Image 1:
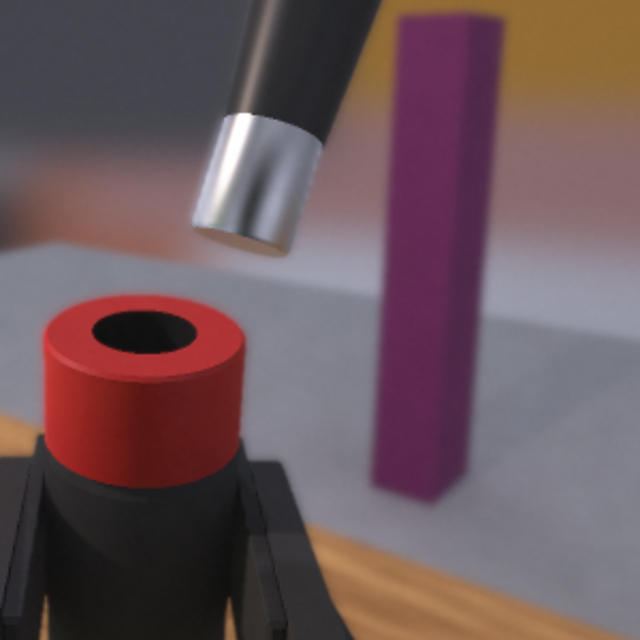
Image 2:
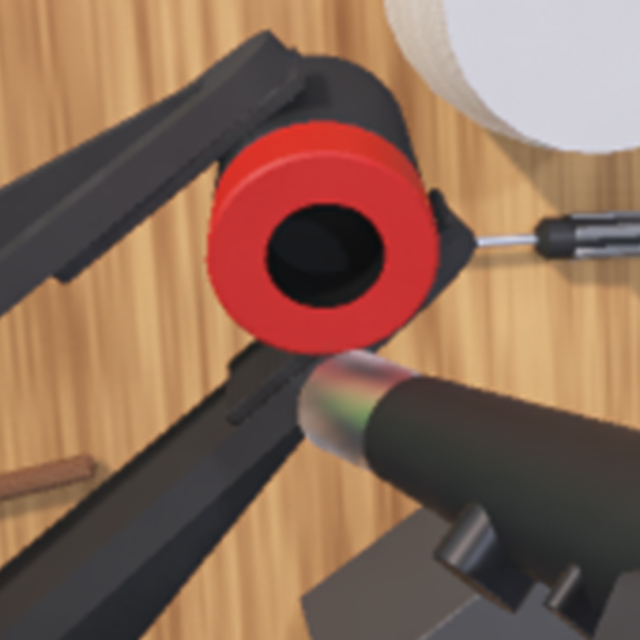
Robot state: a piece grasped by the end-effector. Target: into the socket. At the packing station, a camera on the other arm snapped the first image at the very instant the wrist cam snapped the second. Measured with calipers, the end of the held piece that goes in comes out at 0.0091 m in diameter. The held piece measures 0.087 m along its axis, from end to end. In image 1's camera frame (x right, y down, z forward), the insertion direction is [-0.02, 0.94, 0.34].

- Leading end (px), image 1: (238, 242)
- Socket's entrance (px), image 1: (144, 330)
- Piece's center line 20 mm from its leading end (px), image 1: (304, 31)
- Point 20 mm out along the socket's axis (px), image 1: (150, 128)
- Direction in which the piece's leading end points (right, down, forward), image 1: [-0.31, 0.95, -0.10]
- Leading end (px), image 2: (344, 399)
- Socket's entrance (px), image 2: (326, 256)
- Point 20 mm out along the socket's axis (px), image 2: (332, 334)
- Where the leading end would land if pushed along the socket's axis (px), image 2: (340, 352)
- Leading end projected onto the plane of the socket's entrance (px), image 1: (231, 358)
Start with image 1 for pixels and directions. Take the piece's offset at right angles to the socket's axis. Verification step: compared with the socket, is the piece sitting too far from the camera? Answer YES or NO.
NO
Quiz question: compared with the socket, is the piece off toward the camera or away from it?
Toward it
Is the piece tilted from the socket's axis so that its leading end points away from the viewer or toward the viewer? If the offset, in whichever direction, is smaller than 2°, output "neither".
Toward
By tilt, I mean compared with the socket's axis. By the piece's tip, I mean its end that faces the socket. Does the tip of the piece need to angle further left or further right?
Further right
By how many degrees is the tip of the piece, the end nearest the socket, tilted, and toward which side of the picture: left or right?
15° to the left
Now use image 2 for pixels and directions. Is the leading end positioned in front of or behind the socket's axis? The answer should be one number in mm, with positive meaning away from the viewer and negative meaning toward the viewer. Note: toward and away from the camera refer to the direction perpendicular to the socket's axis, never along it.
9.6
